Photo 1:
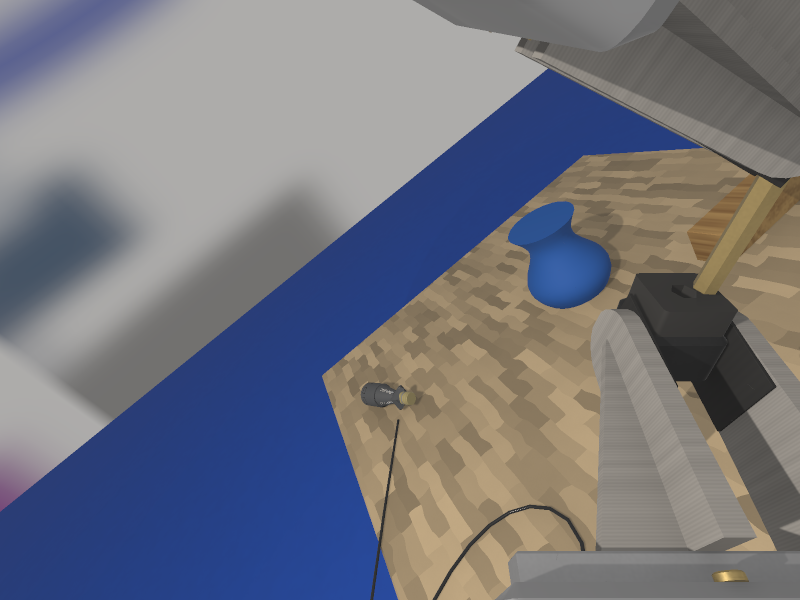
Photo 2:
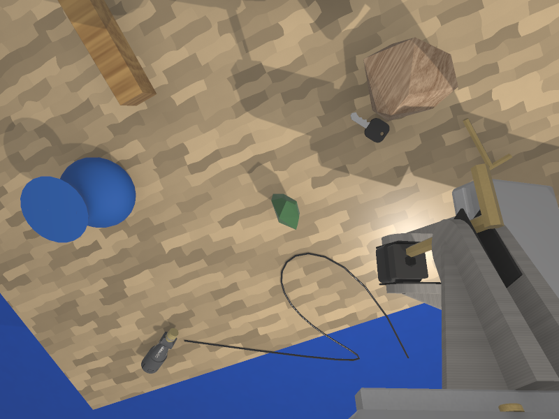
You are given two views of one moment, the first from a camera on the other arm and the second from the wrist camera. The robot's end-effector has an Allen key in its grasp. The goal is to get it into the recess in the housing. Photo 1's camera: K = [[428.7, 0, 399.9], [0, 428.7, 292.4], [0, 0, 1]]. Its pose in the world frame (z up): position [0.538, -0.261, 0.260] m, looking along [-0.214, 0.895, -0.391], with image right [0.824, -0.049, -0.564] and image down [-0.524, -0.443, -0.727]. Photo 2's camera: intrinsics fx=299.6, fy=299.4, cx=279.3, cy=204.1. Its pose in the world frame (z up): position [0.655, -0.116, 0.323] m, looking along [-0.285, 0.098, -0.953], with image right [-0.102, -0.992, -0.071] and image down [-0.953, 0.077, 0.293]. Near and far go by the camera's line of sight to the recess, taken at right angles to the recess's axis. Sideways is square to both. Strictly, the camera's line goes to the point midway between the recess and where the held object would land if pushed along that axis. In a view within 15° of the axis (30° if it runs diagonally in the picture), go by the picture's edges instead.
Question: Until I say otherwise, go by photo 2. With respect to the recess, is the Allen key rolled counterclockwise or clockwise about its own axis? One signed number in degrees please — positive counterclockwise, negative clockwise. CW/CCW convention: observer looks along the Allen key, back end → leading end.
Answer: -1
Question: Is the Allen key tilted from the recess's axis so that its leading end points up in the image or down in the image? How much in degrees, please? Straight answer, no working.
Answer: down, 2°
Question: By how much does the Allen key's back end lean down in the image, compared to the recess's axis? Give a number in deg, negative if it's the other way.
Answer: -2
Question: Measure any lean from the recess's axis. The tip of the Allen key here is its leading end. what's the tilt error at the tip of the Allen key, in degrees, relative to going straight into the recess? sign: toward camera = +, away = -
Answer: +3°
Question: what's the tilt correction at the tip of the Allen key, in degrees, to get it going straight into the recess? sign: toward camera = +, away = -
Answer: -3°
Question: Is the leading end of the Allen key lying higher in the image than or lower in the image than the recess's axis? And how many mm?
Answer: higher, 4.4 mm
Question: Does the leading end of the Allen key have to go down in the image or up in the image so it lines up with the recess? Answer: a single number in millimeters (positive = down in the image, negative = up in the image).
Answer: 4.4
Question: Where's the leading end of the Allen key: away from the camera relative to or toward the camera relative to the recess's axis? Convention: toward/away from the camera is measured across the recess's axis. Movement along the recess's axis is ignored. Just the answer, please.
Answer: away
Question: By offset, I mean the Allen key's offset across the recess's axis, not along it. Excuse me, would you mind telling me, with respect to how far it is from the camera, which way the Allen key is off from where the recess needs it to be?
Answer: Too far from the camera
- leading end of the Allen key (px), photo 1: [703, 289]
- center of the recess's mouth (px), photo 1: [684, 291]
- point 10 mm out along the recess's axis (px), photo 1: [699, 257]
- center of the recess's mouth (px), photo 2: [410, 260]
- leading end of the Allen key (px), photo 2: [410, 251]
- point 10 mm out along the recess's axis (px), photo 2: [419, 258]
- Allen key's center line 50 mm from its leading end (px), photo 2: [476, 225]
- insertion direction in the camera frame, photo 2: [-0.04, 0.30, 0.95]
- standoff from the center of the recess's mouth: 0.7 mm
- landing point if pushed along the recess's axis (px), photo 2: [409, 252]
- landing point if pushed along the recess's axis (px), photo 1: [702, 291]
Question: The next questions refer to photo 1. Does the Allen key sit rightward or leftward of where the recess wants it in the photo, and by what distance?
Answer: Rightward, 3.6 mm
